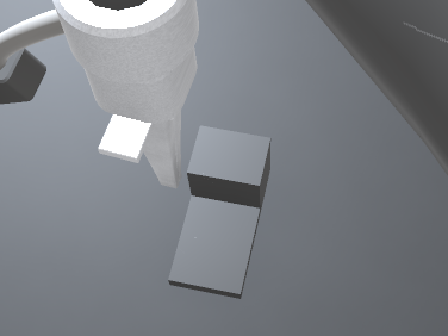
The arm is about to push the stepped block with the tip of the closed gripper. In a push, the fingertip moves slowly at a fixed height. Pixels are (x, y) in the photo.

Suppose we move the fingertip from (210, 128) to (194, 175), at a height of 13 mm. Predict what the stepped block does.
It slides, and turns counterclockwise by about 25° (seen from above).
